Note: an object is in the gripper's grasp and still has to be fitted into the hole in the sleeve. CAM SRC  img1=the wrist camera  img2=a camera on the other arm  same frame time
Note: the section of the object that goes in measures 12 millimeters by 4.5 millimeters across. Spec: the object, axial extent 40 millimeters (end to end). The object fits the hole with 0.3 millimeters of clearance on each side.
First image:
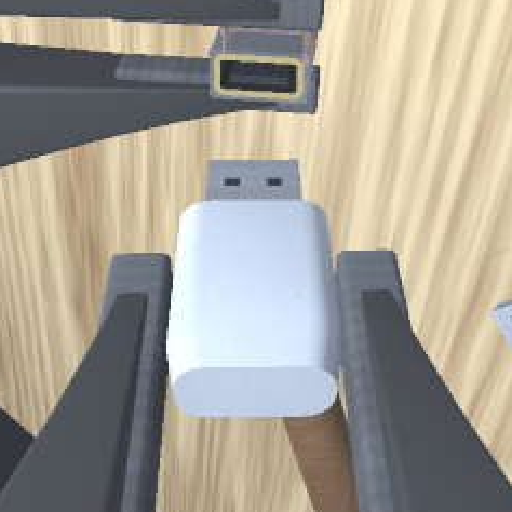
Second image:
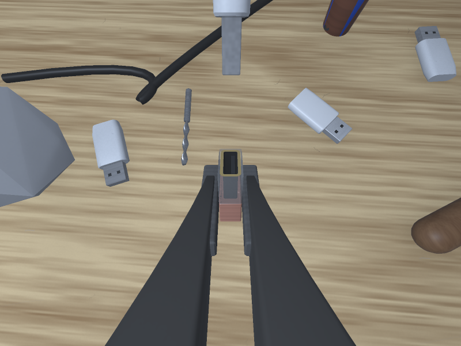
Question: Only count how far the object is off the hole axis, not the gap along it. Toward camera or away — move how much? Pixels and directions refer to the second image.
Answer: 3.0 mm toward the camera.
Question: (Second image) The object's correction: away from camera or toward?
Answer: Toward the camera.
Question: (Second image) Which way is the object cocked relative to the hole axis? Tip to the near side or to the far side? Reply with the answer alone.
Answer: near side
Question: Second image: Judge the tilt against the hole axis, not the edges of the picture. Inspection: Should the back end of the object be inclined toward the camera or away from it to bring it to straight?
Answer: The back end should be inclined 8° toward the camera.
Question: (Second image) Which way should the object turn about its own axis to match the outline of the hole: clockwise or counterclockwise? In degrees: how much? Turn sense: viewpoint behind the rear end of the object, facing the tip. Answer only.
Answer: clockwise, 1°
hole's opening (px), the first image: (258, 76)
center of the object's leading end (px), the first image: (253, 173)
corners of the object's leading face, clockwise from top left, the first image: (207, 159), (298, 158), (297, 187), (209, 188)
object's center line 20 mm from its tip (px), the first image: (254, 265)
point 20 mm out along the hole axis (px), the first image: (241, 137)
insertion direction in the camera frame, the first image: [0.13, -0.63, 0.76]
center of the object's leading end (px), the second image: (230, 71)
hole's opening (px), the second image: (230, 162)
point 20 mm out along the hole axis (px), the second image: (230, 108)
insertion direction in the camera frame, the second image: [0.00, 0.74, 0.67]
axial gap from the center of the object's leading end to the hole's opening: 29.3 mm
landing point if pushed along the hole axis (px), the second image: (230, 157)
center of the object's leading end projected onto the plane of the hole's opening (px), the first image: (276, 78)
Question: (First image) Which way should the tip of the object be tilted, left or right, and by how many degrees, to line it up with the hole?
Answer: Right, 7 degrees
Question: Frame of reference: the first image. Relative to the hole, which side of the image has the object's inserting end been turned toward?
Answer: Left
